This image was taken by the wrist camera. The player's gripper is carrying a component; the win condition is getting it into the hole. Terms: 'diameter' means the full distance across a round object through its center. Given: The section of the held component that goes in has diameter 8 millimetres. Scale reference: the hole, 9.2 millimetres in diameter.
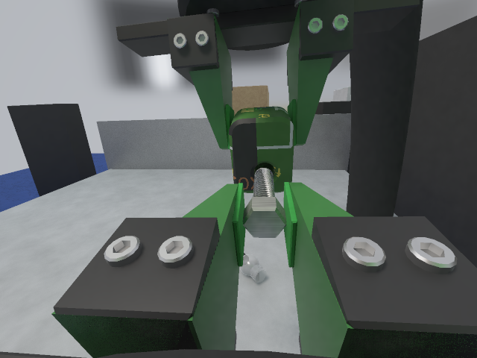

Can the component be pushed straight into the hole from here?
Yes. It's lined up and straight, so slide it straight in.
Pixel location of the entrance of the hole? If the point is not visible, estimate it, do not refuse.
(264, 173)
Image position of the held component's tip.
(263, 175)
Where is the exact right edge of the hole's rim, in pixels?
(275, 173)
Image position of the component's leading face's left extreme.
(254, 175)
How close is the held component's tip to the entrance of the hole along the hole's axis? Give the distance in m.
0.002 m
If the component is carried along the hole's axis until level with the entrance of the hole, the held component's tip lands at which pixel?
(263, 173)
